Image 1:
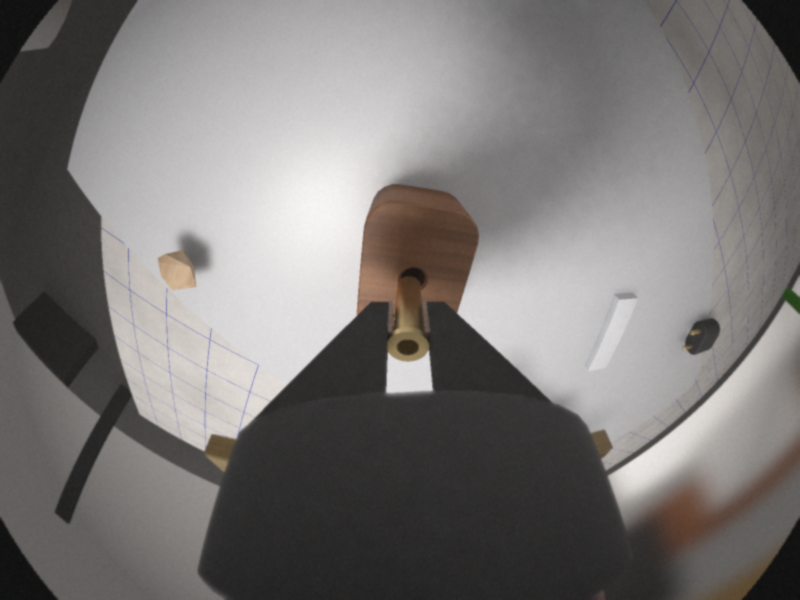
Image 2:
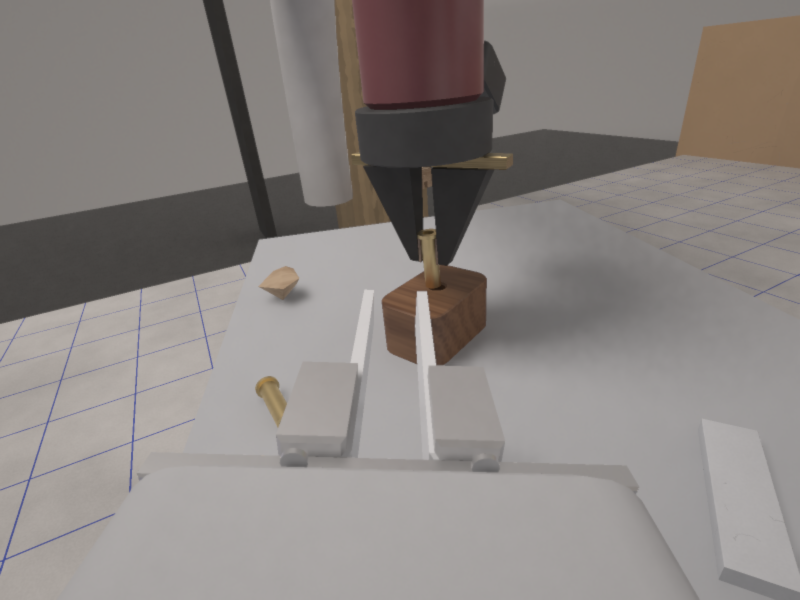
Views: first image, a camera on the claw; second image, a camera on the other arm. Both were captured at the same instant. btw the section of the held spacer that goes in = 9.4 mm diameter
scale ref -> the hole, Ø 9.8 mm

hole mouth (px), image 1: [413, 279]
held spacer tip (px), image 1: [408, 286]
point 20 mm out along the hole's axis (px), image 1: [415, 309]
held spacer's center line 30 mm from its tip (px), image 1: [407, 339]
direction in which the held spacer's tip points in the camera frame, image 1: [0.03, -0.58, 0.82]
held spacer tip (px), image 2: [433, 284]
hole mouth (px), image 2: [437, 286]
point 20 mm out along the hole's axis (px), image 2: [435, 255]
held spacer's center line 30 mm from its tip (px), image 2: [428, 238]
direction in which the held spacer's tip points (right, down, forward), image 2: [0.12, 0.87, 0.47]
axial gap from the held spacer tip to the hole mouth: 2 mm
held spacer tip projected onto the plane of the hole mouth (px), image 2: [433, 287]
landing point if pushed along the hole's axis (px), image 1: [408, 284]

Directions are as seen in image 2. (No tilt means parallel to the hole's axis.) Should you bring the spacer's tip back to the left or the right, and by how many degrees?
The left, 2°

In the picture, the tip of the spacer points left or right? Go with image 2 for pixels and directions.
right

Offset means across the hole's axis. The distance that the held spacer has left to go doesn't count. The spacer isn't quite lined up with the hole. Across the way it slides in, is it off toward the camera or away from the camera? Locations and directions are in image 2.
toward

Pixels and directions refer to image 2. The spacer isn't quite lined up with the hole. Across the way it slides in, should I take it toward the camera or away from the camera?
away
